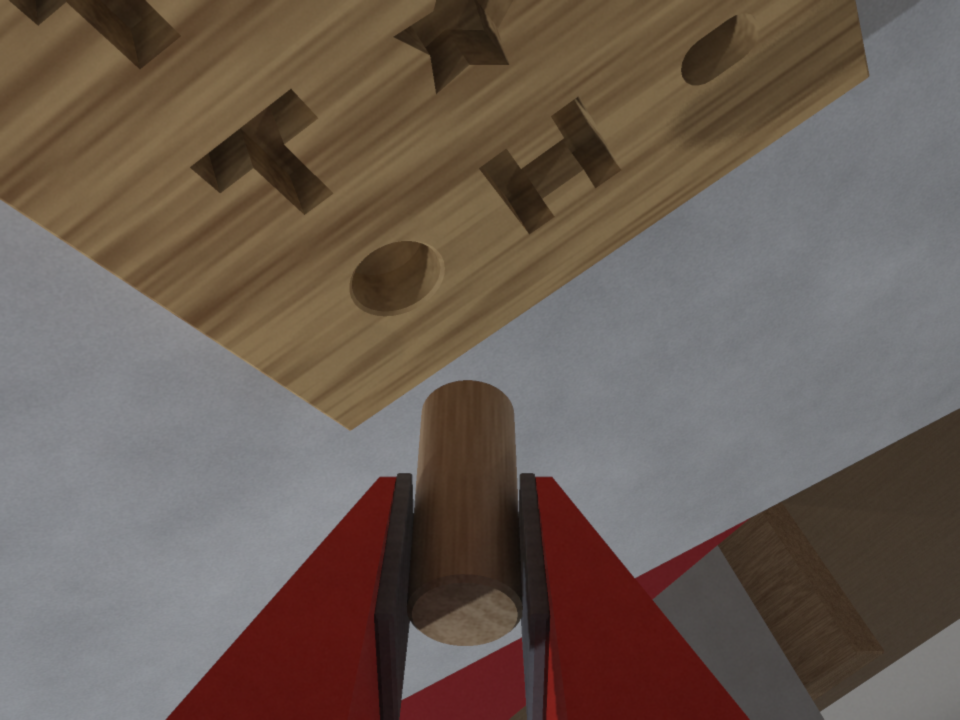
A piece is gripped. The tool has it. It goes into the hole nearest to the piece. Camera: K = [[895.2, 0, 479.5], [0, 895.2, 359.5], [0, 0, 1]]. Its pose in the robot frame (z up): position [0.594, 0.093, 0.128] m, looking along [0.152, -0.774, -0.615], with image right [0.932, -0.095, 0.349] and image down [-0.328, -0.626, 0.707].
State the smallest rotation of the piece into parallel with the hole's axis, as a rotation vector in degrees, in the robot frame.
[12, 19, 0]
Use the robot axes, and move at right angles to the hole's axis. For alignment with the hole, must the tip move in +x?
No
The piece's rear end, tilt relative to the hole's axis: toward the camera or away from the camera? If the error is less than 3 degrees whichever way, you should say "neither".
Toward
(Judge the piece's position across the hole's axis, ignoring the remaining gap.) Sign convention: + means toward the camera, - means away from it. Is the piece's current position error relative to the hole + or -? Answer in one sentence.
The error is -.
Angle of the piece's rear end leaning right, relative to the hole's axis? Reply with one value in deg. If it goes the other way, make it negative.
-16.9
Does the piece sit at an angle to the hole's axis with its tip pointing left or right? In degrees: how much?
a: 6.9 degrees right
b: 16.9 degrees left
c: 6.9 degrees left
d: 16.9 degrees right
d
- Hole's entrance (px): (397, 279)
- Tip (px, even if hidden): (467, 412)
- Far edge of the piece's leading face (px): (477, 441)
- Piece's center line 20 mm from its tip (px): (466, 505)
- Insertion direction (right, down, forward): [-0.35, -0.71, 0.61]
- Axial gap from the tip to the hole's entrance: 30.9 mm
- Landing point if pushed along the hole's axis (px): (410, 287)
